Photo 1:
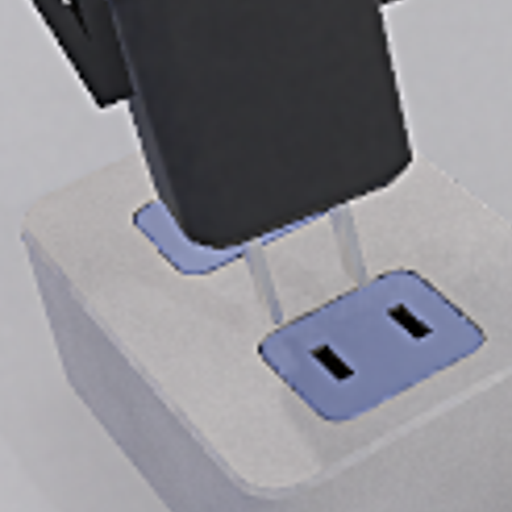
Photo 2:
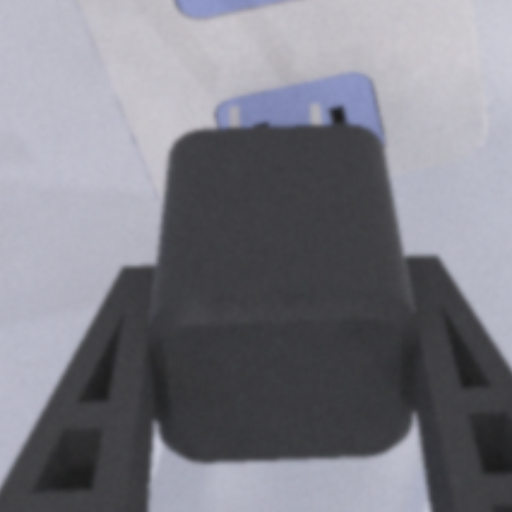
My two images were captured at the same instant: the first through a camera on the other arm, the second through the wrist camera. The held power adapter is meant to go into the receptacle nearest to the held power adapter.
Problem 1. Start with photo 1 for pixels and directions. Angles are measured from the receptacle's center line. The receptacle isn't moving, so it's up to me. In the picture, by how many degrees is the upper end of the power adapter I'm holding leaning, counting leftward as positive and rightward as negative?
7°

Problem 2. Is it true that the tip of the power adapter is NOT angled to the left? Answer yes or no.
yes

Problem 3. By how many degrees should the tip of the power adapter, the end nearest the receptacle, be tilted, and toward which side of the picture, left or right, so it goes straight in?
7° to the left

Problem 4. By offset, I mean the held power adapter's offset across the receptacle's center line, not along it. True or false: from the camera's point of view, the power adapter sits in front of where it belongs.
False

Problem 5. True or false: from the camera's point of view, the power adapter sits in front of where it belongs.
False

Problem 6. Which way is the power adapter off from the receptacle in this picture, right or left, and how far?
Left, 6.8 mm

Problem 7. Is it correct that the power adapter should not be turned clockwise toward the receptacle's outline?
Yes

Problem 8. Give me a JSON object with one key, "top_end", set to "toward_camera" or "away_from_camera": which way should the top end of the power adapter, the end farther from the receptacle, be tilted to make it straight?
{"top_end": "toward_camera"}

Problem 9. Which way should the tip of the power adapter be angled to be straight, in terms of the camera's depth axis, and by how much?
Away from the camera, 9°

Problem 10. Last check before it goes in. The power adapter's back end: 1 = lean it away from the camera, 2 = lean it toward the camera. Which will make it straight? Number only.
2
